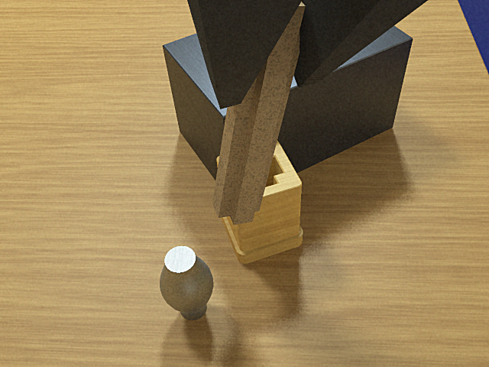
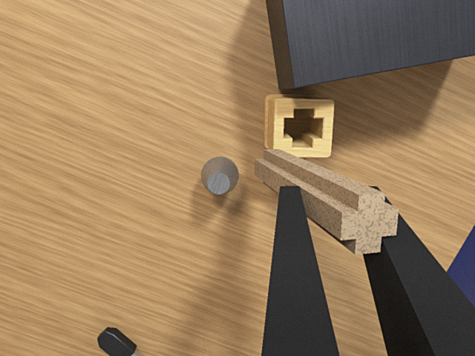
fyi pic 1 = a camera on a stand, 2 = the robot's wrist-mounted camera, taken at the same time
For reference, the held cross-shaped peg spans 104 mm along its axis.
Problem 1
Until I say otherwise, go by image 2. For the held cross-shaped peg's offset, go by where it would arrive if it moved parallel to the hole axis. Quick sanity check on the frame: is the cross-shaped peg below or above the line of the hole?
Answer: Below
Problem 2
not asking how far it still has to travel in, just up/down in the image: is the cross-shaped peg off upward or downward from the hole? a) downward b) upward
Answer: a
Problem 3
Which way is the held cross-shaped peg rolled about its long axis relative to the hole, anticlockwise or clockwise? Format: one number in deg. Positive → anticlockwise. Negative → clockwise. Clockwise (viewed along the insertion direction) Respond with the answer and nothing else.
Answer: 0
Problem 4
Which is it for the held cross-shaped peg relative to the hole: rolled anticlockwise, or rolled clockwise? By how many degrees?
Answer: 0°
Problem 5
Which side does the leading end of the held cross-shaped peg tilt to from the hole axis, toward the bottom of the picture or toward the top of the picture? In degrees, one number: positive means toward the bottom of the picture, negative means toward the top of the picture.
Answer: 1
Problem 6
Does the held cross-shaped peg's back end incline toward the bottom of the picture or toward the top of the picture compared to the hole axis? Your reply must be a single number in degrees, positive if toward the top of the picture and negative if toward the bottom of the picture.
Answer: 1
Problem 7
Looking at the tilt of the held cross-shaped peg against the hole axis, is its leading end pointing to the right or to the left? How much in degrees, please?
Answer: Left, 13°
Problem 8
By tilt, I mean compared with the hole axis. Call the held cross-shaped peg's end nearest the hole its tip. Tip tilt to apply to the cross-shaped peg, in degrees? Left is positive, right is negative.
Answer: -13°
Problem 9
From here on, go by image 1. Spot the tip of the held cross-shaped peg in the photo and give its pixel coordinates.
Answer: [235, 207]
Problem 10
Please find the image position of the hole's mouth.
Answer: [257, 170]
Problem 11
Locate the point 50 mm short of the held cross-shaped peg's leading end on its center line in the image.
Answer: [253, 122]
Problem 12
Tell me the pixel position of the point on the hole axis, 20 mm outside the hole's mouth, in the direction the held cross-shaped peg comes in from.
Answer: [256, 141]
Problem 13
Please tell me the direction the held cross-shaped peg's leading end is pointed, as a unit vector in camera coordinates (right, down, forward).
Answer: [-0.15, 0.71, 0.69]
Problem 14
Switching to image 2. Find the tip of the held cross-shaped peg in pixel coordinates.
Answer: [270, 166]
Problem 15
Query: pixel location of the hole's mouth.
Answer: [303, 128]
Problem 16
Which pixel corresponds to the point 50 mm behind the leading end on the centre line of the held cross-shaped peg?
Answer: [304, 185]
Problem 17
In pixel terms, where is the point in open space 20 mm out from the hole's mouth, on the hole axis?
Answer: [310, 132]
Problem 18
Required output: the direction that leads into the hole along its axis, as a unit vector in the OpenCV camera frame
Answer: [0.00, -0.22, 0.98]
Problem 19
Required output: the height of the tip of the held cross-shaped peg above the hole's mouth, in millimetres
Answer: 4.5 mm
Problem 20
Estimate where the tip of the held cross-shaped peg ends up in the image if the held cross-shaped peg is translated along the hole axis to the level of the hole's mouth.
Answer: [270, 164]
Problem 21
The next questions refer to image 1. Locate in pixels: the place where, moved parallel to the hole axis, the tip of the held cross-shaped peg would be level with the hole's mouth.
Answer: [236, 213]
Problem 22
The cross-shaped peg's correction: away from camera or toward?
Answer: Away from the camera.
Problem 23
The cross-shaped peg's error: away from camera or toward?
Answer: Toward the camera.
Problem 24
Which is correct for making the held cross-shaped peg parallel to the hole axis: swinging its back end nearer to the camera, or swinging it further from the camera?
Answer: Nearer
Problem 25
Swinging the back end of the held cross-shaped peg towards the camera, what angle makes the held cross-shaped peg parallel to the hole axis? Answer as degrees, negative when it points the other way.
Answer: 4
